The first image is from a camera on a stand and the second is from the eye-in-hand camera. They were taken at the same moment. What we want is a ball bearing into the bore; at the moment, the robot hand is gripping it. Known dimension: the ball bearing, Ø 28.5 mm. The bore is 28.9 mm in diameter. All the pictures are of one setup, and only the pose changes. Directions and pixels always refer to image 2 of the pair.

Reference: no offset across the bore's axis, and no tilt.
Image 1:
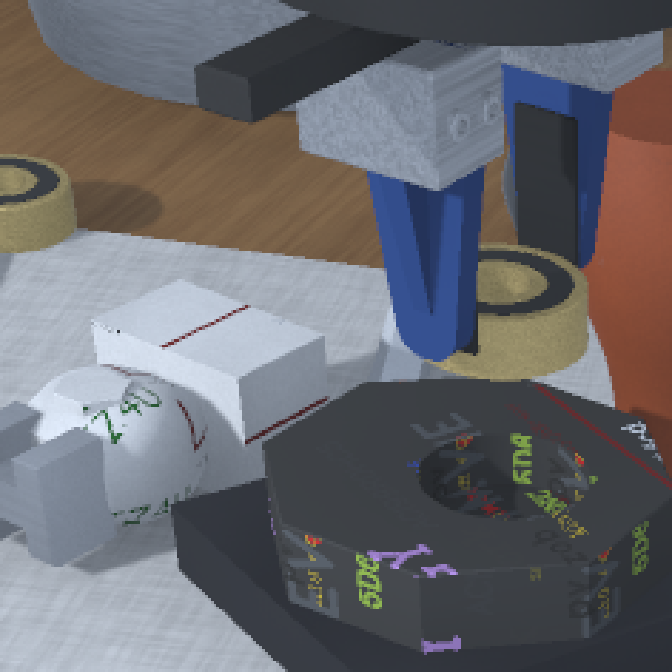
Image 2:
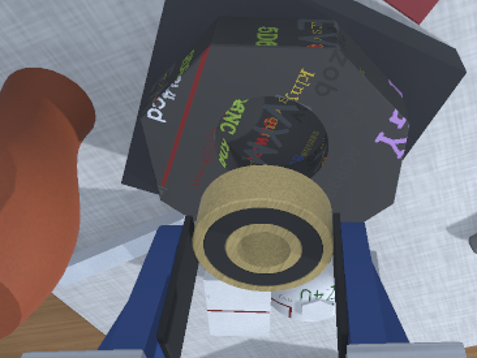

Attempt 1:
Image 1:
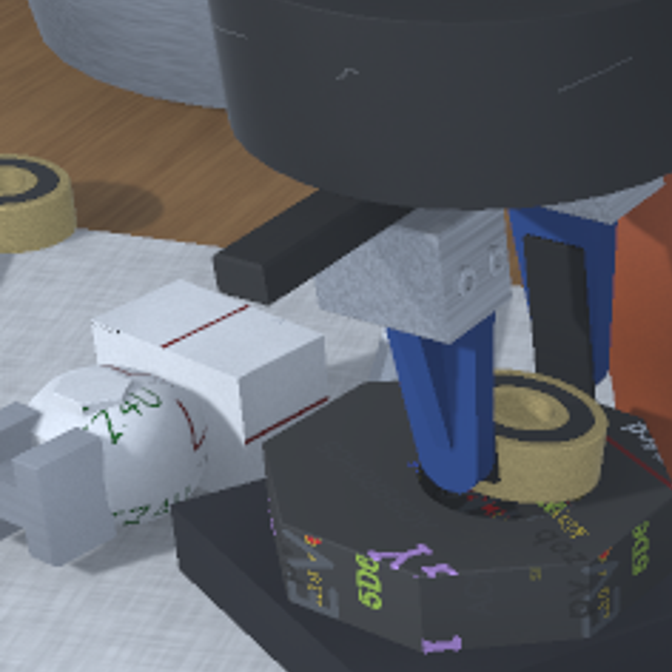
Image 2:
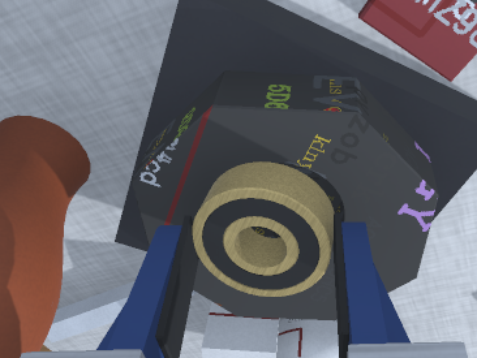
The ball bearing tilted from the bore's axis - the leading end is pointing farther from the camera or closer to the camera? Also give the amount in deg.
Farther, 5.1°

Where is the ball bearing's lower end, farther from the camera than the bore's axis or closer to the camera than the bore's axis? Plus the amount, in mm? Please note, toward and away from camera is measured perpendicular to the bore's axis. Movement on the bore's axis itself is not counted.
Closer, 0.6 mm

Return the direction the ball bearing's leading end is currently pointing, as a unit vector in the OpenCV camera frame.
[0.11, -0.59, 0.80]

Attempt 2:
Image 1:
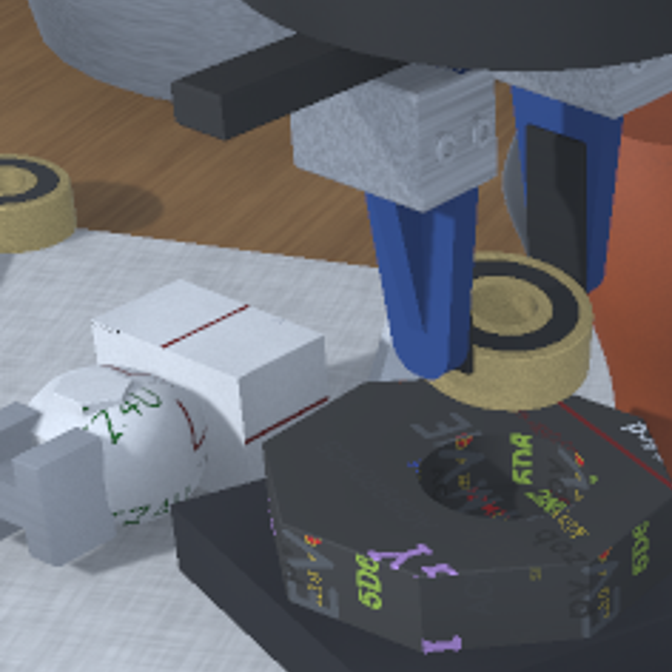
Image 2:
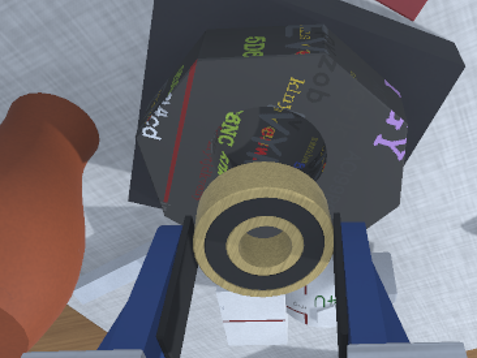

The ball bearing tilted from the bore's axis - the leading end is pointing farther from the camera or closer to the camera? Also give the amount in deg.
Farther, 9.9°

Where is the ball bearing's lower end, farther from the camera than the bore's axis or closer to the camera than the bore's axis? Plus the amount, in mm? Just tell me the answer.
Closer, 0.1 mm

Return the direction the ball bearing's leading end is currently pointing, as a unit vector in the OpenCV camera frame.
[-0.13, -0.58, 0.81]

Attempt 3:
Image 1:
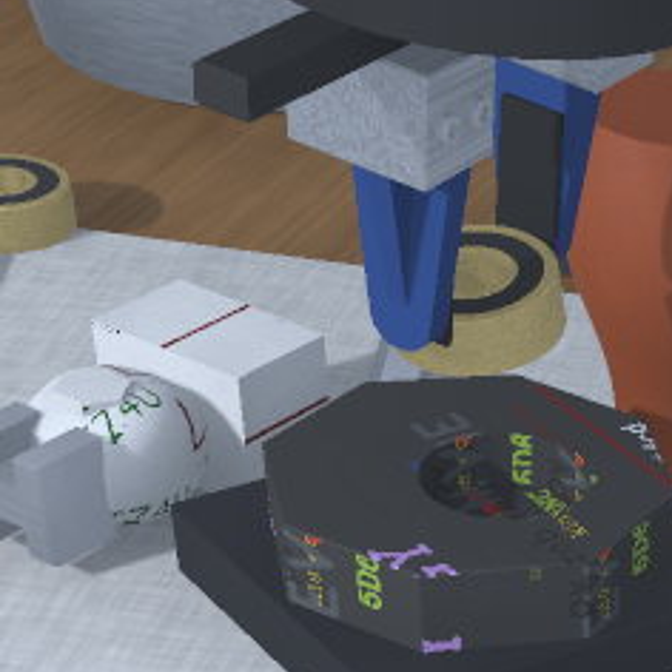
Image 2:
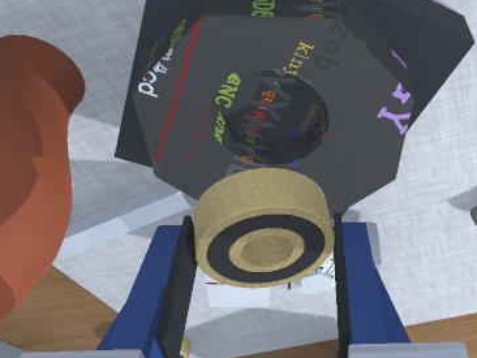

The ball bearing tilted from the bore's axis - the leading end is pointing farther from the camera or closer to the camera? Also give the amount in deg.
Closer, 0.6°

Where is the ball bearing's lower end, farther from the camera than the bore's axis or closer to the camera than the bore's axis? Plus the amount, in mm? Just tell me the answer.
Farther, 4.8 mm

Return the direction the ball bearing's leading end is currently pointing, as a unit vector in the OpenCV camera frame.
[-0.19, -0.77, 0.61]

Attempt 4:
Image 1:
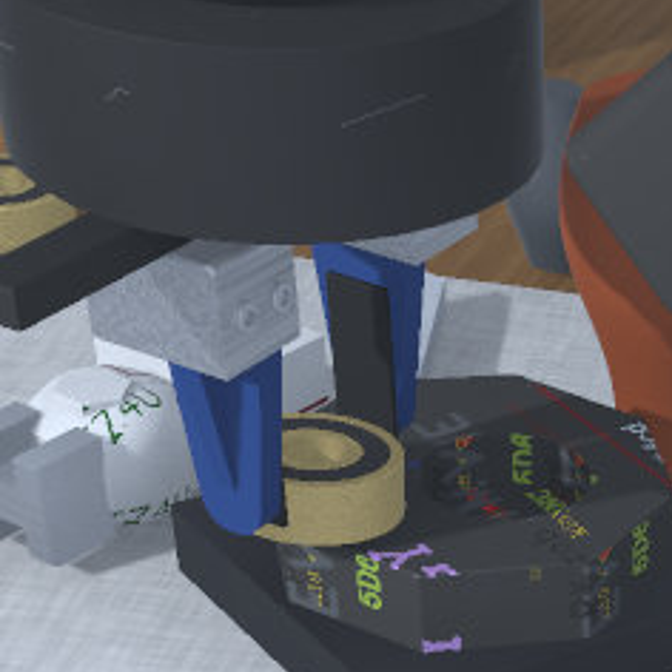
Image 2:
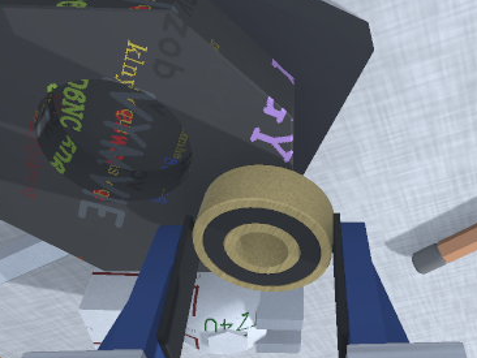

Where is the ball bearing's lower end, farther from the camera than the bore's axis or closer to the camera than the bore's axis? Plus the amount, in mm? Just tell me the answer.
Farther, 7.3 mm

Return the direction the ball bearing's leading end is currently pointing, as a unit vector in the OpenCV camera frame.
[0.07, -0.70, 0.71]
